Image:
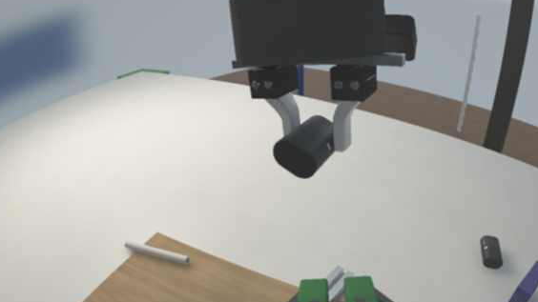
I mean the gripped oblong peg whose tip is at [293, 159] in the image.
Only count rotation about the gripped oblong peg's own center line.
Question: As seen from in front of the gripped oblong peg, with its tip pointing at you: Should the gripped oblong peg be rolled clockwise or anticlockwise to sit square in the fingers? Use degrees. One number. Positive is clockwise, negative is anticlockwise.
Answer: -31
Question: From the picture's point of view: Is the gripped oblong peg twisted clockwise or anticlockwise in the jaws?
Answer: clockwise
